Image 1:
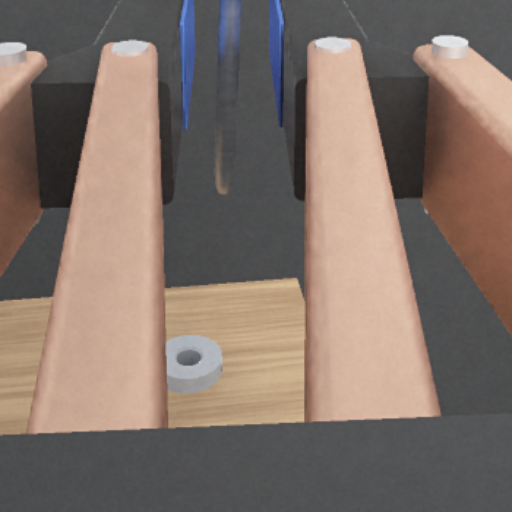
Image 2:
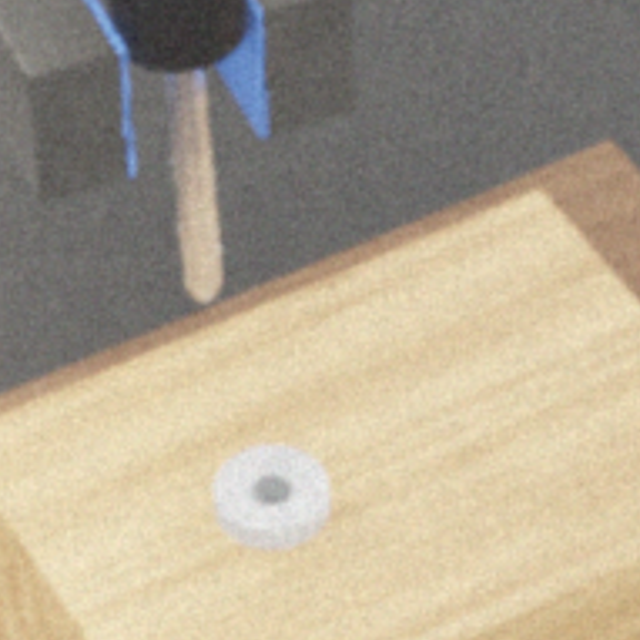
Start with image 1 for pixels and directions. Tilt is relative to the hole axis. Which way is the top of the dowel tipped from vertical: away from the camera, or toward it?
away
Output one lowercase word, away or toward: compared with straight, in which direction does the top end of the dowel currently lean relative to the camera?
away
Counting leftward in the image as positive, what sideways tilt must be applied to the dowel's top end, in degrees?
2°
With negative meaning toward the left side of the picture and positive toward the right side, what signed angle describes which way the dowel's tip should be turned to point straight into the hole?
+2°
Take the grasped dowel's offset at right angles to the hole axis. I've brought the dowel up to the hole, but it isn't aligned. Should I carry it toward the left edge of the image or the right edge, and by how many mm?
The left edge, 6.7 mm
